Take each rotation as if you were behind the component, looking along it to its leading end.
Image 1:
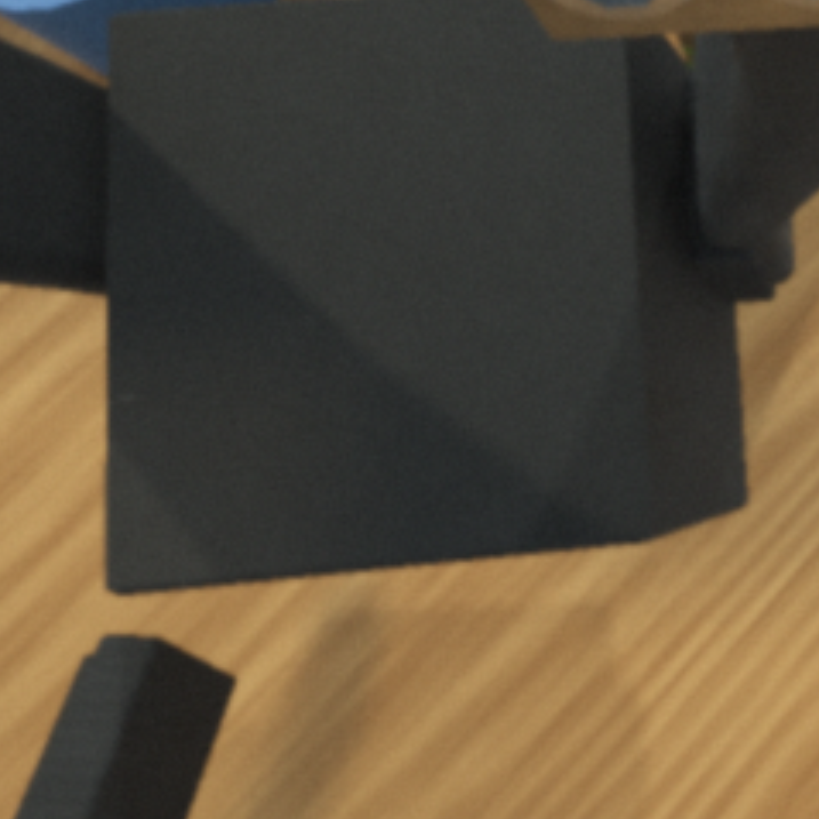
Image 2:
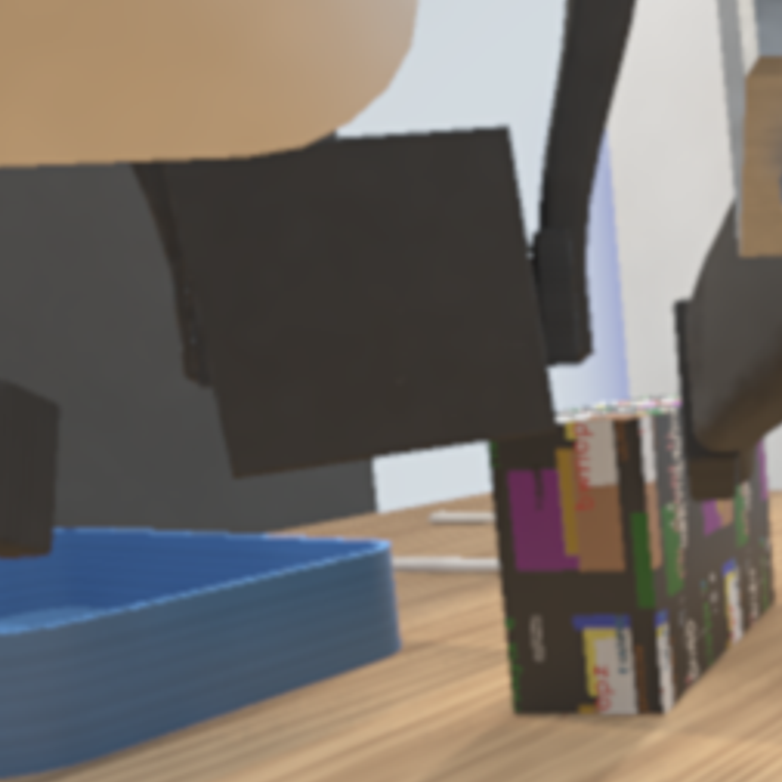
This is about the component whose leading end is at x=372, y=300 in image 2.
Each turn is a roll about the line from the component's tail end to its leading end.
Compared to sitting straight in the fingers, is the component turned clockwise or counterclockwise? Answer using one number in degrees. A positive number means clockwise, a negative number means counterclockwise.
4

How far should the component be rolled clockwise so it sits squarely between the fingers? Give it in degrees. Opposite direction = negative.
-4
